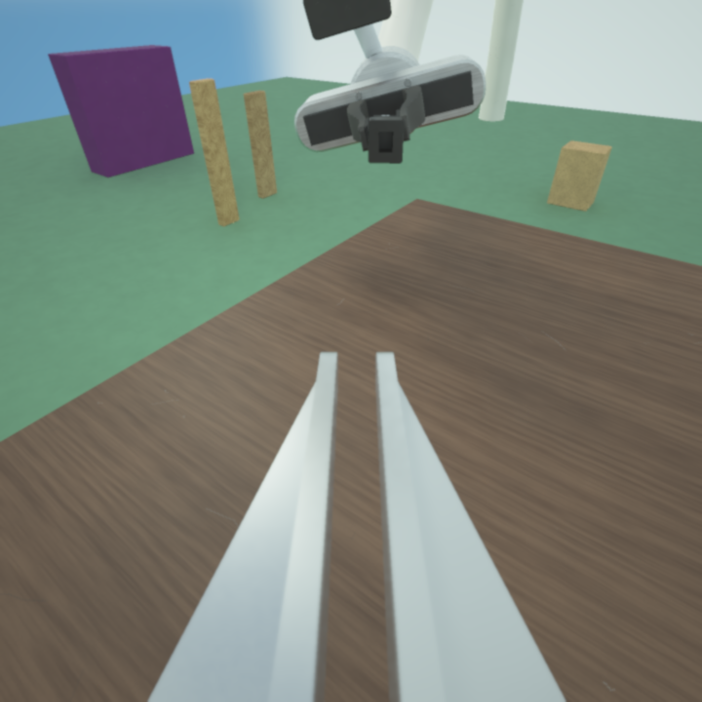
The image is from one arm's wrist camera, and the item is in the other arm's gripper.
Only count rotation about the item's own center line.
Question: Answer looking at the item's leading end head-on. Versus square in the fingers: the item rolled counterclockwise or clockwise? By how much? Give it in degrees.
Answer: Clockwise, 13°
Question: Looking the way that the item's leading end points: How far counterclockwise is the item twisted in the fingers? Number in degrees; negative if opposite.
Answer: 13
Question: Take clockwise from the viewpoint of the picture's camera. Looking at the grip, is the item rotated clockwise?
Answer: Yes
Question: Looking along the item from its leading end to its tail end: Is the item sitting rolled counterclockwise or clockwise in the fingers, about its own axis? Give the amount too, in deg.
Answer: Clockwise, 13°
